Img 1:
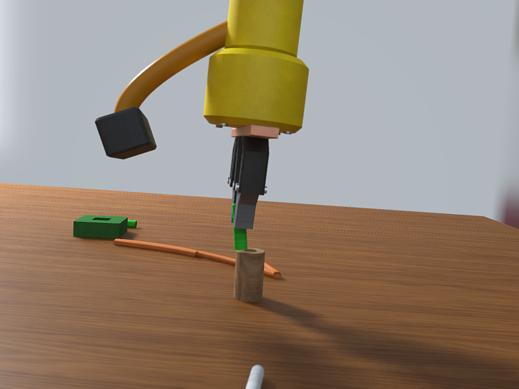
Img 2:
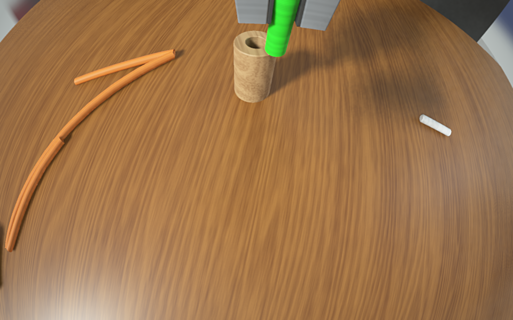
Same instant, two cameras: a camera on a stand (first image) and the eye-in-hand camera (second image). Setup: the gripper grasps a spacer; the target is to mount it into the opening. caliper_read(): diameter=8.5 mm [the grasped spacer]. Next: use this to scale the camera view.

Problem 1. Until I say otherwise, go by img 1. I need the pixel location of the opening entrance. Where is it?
[250, 250]
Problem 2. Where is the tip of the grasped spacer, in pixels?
[240, 248]
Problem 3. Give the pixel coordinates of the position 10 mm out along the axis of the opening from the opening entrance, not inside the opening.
[251, 235]
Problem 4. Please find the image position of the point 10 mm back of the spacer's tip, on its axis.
[240, 233]
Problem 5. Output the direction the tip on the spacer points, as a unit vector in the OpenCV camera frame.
[0.04, 0.99, 0.11]
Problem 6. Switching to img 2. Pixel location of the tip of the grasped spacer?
[275, 49]
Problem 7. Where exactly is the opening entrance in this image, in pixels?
[256, 42]
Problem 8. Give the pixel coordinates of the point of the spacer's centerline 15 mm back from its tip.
[281, 21]
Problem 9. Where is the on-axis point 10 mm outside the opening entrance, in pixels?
[257, 23]
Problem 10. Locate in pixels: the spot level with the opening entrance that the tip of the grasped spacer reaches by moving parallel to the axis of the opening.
[274, 53]
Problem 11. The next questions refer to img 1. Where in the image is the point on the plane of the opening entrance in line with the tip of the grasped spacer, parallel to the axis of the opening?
[240, 252]
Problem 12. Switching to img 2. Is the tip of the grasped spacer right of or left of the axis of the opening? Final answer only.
Right
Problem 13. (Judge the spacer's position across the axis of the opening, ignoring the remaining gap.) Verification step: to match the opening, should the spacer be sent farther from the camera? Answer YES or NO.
YES
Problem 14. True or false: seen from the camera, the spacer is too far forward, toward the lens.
True
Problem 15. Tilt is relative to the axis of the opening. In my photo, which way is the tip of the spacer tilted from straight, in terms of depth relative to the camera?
Away from the camera
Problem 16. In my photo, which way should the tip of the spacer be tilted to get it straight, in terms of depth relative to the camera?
Toward the camera
